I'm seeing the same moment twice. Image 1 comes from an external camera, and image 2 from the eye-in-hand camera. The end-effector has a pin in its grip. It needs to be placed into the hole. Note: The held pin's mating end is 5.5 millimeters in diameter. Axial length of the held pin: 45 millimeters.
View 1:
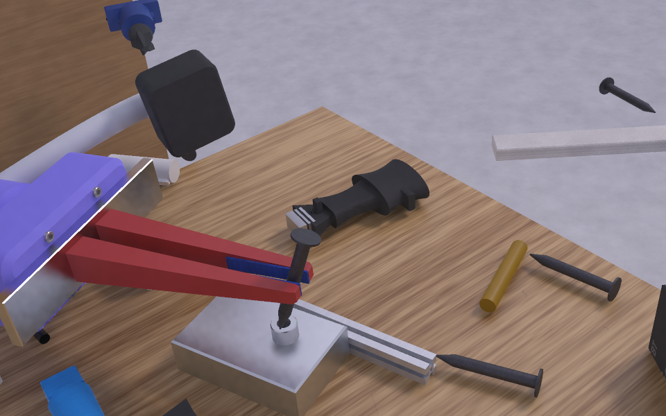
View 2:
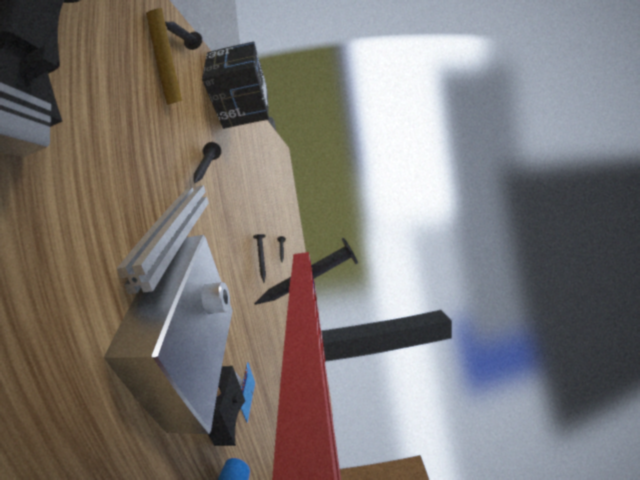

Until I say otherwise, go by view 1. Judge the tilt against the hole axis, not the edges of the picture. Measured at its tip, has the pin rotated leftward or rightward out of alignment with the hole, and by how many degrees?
Leftward, 20°

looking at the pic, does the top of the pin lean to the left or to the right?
right

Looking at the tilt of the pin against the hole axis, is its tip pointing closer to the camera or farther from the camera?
closer

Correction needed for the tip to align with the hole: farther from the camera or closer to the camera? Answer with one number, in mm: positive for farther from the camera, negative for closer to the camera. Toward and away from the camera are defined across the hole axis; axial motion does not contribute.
+12.0
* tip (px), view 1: (280, 328)
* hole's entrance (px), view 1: (283, 322)
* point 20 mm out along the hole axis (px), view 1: (278, 288)
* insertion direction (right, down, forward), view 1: [0.08, 0.81, 0.58]
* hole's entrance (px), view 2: (225, 296)
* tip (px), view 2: (254, 304)
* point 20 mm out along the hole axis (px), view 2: (275, 290)
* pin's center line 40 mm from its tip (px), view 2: (339, 256)
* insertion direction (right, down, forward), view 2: [-0.99, 0.15, 0.02]
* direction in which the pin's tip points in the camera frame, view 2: [-0.87, 0.49, -0.02]
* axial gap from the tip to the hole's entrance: 8.3 mm
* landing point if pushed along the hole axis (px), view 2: (235, 306)
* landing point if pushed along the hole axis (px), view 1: (282, 343)
